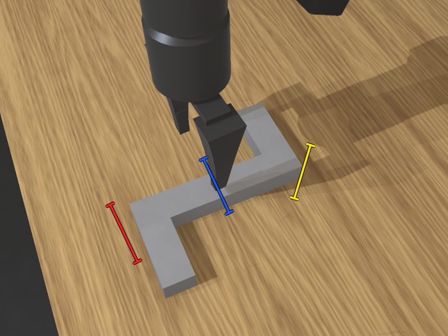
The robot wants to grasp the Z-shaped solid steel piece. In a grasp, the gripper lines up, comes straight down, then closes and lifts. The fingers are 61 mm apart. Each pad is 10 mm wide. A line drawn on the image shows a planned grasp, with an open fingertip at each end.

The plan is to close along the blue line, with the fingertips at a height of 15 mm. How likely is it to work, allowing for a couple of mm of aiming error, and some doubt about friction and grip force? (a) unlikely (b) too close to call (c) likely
c
